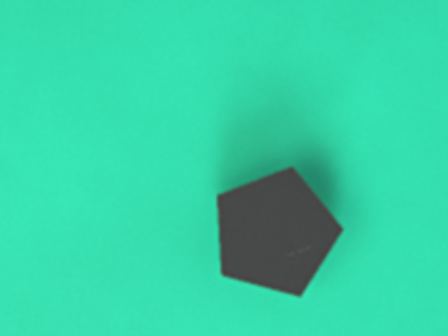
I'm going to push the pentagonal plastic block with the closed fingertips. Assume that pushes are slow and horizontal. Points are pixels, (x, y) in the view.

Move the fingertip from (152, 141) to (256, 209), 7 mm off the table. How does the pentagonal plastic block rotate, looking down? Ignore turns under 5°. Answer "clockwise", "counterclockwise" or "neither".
neither
